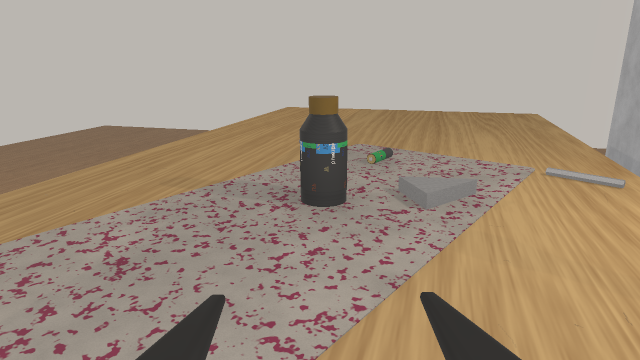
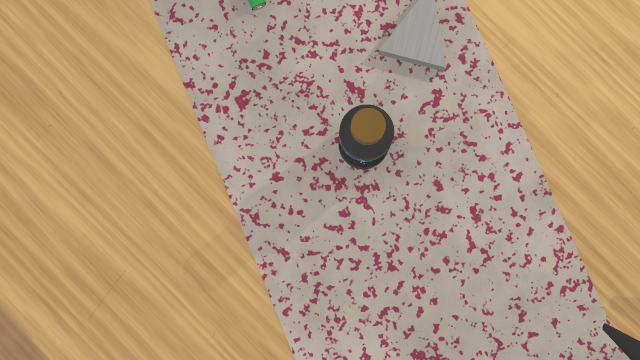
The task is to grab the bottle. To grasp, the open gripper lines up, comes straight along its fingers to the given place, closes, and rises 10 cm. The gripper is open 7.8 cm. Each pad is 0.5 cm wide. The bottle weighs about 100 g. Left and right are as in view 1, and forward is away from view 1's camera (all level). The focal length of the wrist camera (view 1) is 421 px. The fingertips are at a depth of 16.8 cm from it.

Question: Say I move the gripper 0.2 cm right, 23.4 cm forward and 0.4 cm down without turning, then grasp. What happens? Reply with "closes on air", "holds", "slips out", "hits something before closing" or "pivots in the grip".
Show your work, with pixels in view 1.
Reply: Open fingertips: (282, 165) and (365, 165)
Their height above the table: 4.0 cm
Way in: clear.
The fingers overlap it by 0.5 cm from their tips.
They meet a corner or a slope.
That's too steep for friction to hold.
Answer: slips out

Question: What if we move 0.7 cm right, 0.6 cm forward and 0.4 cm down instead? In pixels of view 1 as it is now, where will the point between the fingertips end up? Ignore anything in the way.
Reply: (340, 297)

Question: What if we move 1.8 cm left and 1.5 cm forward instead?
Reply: (281, 279)
